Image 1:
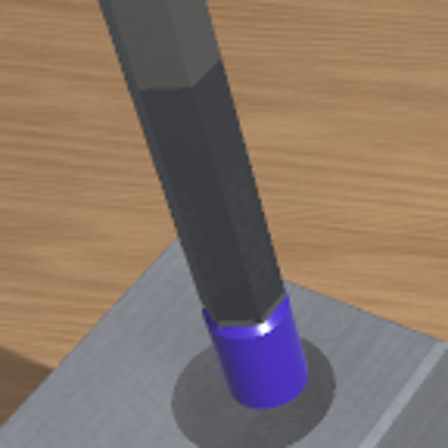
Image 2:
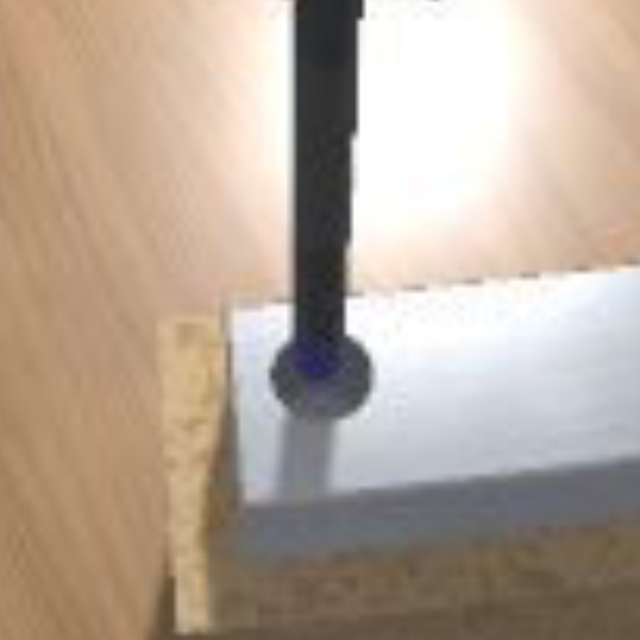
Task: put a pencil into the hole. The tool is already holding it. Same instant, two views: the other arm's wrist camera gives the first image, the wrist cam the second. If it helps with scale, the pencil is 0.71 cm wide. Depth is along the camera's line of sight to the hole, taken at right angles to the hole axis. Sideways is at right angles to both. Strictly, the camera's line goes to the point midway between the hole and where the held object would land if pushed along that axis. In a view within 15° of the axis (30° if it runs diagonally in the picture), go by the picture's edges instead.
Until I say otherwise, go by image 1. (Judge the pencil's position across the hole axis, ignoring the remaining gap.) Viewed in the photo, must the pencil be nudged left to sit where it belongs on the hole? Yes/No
Yes

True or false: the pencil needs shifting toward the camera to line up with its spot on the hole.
False

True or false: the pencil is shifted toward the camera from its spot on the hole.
True

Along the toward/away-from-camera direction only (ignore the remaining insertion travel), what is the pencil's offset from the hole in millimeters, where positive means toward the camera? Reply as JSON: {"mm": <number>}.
{"mm": 1}
